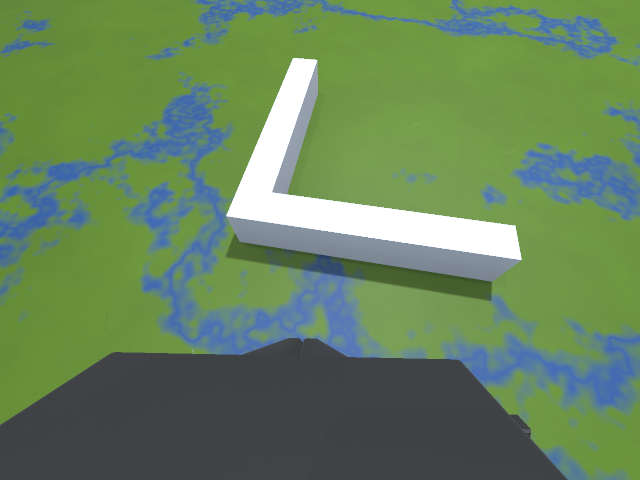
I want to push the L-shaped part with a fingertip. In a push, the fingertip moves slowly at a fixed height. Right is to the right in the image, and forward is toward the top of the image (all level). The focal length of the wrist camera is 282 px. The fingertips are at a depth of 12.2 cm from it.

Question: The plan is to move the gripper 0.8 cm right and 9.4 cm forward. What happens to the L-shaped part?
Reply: It slides along with almost no turn.

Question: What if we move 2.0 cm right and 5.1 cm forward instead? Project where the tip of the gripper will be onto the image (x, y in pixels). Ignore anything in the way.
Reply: (344, 246)
